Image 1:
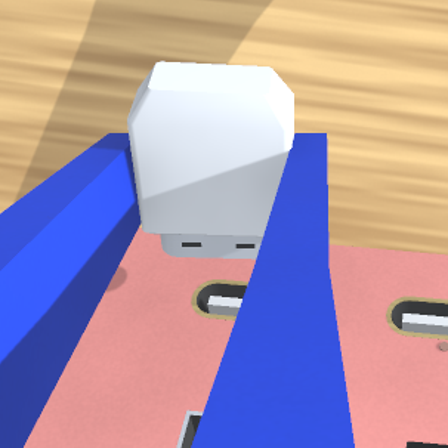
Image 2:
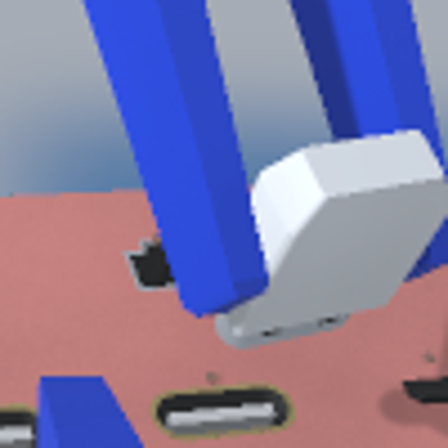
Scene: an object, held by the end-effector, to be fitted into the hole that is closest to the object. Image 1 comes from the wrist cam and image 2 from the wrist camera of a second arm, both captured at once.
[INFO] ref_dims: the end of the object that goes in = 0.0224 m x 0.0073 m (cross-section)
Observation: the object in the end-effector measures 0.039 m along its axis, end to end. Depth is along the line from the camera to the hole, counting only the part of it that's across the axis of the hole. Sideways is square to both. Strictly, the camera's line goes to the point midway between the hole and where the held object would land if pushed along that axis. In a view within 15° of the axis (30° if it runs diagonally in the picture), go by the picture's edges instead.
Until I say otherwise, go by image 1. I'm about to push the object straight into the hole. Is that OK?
No. Swing the object's rear end 4° to the left and 6° nearer to the camera, pivoting on its tip. Twist it 7° clockwise, as seen from its rear end. Move the object 4 mm to the right. Then guide it straight in.
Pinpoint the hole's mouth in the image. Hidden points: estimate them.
[250, 301]
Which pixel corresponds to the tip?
[221, 245]
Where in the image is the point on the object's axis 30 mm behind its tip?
[214, 120]
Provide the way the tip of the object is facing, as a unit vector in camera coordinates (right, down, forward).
[-0.09, 0.79, 0.61]
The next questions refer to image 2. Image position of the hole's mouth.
[224, 411]
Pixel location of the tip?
[281, 319]
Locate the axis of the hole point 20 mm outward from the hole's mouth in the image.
[263, 331]
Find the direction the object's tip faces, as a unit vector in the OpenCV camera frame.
[-0.19, 0.51, 0.84]
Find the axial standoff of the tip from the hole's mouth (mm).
20 mm
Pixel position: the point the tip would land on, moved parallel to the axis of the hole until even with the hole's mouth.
[241, 401]
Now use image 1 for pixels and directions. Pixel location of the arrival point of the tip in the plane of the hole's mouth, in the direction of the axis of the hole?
[232, 306]
